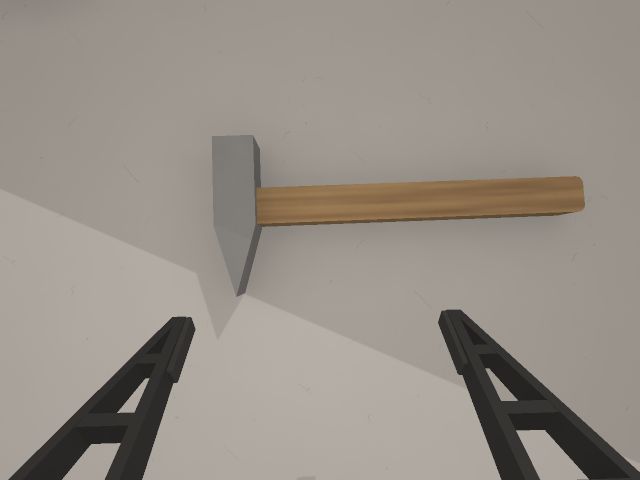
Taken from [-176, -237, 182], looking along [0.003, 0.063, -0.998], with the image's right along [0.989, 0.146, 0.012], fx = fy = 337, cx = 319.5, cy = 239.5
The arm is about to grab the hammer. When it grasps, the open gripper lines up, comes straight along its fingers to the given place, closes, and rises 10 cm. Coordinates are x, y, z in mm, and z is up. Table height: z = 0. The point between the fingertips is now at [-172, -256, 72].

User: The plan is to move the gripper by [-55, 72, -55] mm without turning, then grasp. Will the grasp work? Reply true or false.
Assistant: true

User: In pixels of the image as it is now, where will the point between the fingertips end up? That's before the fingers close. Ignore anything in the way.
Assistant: [229, 140]

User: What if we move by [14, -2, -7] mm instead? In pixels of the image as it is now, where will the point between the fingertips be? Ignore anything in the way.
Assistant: [355, 326]

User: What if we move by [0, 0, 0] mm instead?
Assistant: [317, 319]
